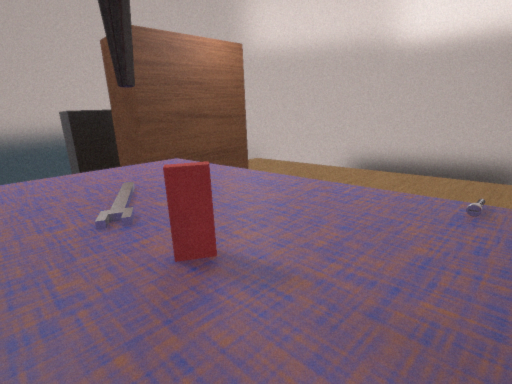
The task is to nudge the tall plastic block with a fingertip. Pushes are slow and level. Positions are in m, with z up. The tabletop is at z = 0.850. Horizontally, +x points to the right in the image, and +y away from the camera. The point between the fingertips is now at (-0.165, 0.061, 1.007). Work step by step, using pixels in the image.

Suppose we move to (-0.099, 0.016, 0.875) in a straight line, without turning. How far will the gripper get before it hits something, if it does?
Path of the gripper's tip: (126, 87) to (207, 245)
Height above the table: 0.157 m to 0.025 m
After 0.081 m, a finger hits the tall plastic block at (166, 167).
Answer: About 0.081 m
